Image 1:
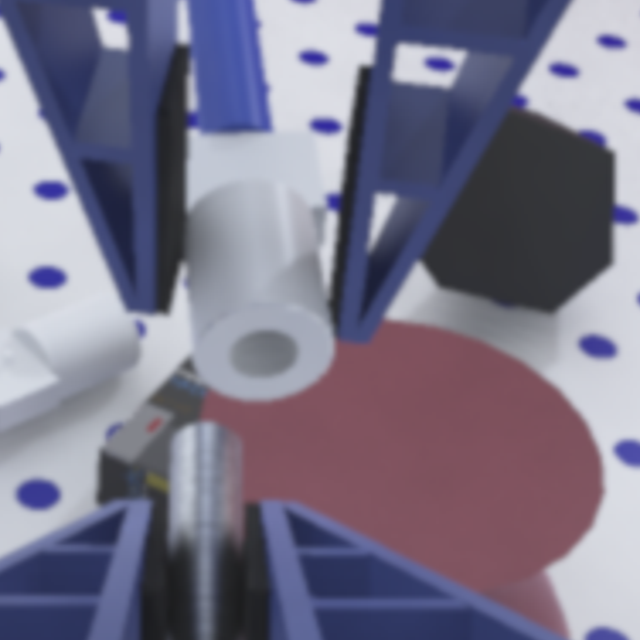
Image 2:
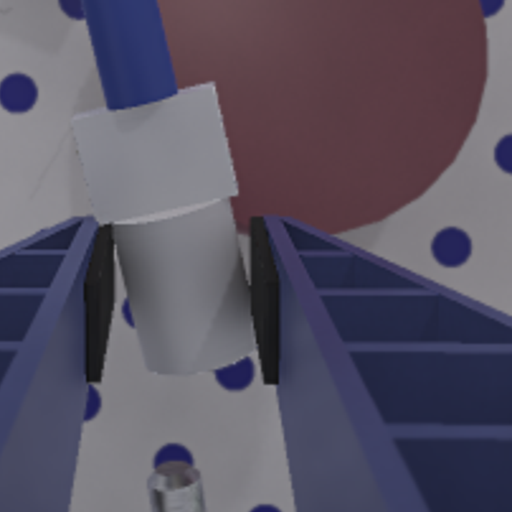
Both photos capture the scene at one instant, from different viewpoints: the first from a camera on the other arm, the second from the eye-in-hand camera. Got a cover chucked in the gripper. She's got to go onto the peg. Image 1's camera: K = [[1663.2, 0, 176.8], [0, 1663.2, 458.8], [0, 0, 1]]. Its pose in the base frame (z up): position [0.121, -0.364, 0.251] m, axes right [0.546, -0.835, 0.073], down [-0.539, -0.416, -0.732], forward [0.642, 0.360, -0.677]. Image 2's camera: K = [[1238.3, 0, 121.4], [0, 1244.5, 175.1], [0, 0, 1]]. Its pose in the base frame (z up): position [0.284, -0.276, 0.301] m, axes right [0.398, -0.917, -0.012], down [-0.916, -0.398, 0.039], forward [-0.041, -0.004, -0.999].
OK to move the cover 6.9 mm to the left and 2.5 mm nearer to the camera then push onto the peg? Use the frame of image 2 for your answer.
No. Swing the cover's back end 4 degrees to the right, pivoting on its leading end. Then make that move, and guide it straight on.
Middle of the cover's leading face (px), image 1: (263, 354)
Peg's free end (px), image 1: (206, 435)
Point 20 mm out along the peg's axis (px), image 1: (207, 305)
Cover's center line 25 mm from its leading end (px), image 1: (246, 211)
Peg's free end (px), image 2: (171, 468)
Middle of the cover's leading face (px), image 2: (202, 353)
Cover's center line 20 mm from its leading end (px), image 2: (170, 216)
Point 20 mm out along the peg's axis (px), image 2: (149, 332)
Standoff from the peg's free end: 15.0 mm
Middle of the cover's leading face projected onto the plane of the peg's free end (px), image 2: (218, 453)
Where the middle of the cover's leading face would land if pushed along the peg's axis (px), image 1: (265, 453)
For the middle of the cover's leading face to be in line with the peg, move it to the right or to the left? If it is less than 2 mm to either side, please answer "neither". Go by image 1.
Left
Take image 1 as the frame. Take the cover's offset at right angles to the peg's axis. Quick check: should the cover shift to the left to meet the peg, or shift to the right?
It should shift to the left.
